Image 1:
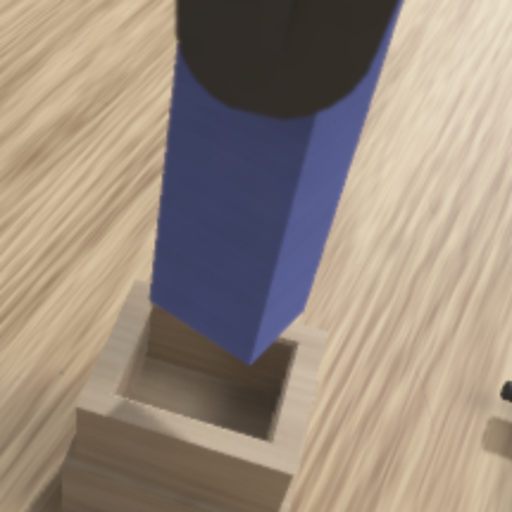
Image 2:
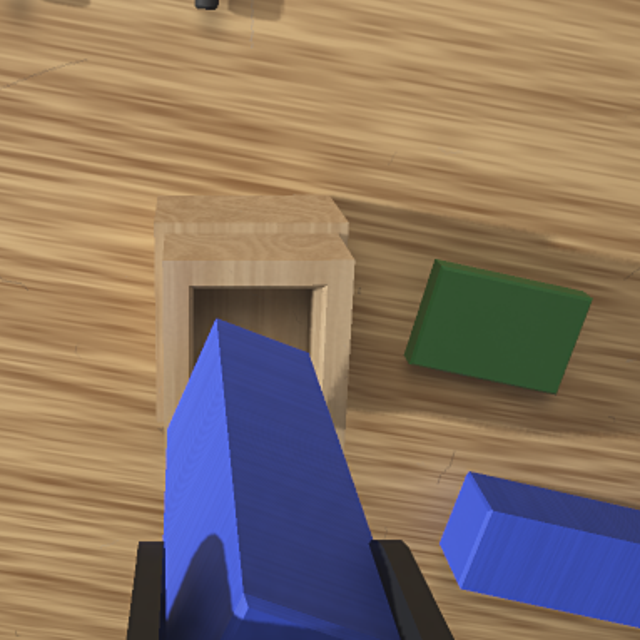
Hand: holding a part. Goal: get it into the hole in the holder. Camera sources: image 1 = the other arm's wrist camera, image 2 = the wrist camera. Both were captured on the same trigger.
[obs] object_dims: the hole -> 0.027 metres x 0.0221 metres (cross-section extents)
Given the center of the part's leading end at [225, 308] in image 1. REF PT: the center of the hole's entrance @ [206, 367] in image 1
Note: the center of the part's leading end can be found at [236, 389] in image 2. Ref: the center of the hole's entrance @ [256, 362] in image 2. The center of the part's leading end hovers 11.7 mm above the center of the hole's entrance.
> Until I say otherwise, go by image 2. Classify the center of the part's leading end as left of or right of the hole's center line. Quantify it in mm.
Left, 3.9 mm

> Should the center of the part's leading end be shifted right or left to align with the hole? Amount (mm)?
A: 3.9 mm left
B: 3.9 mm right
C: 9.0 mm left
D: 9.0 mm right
B

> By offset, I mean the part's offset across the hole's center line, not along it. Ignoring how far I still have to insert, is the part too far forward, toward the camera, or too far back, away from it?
It's too far forward.

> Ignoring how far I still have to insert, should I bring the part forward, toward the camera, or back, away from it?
I should bring it back.

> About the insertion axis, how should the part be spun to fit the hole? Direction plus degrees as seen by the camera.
CCW 22.1°

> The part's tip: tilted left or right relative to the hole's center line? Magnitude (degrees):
Left, 0.1°

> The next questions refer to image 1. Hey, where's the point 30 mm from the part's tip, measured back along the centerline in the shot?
[255, 167]

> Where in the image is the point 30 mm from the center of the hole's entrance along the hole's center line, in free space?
[232, 244]

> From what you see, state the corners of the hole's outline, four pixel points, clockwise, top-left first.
[152, 304], [294, 344], [268, 439], [114, 392]

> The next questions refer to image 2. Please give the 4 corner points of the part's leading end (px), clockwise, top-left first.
[218, 321], [302, 353], [254, 453], [173, 424]

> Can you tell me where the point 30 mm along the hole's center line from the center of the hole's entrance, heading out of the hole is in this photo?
[273, 451]

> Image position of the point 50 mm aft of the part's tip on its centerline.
[265, 605]

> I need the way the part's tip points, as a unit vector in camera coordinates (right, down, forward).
[-0.01, -0.28, 0.96]

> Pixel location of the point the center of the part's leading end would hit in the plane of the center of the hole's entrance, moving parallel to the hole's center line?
[233, 359]

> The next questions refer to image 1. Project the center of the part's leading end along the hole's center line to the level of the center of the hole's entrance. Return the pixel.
[216, 351]

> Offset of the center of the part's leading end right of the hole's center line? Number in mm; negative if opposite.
1.0

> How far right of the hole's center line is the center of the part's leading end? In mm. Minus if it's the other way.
1.0
